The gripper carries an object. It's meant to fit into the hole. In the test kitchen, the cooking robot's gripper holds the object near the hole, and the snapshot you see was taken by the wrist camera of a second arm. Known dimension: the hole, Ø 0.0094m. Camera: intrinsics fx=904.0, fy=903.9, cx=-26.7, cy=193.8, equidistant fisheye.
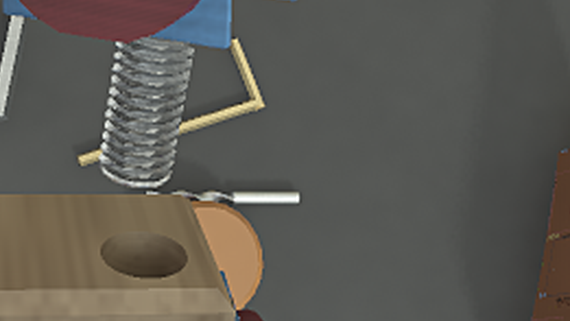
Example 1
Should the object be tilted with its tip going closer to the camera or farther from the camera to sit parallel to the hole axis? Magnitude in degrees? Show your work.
Tip at (134,170)
10 mm back along its center line: (149,84)
If it were straight, that would be at (142,82)
The difference has a component of 0.9 px closer to the camera
At about 3.58 px/mm, that's 0.9 / 3.58 = 0.3 mm
Its back end leans asin(0.3 / 10) = 2° that way, so its tip points farther from the camera
=> closer, 2 degrees

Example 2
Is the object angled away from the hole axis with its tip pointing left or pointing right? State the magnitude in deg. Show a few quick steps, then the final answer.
Tip at (134,170)
10 mm back along its center line: (149,84)
If it were straight, that would be at (142,82)
The difference has a component of 7.4 px right
At about 9.86 px/mm, that's 7.4 / 9.86 = 0.8 mm
Its back end leans asin(0.8 / 10) = 5° that way, so its tip points left
=> left, 5 degrees

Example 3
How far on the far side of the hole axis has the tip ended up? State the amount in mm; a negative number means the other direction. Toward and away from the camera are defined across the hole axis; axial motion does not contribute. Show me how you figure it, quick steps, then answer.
Tip at (134,170), hole at (144,253)
Gap along the axis ≈ 7.6 mm
Pushed straight in, it lands at (128,232)
Its miss has a component of 20.2 px farther from the camera
Scale that way ≈ 4.81 px/mm
Offset = 20.2 / 4.81 = 4.2 mm
=> 4.2

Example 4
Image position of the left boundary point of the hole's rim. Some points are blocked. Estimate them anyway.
(100,249)

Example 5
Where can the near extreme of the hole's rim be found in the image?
(141,278)

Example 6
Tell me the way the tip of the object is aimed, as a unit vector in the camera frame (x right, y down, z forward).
[-0.07, 0.85, 0.52]

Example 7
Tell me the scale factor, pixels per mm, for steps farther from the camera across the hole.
5.0

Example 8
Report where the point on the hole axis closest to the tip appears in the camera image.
(151,190)
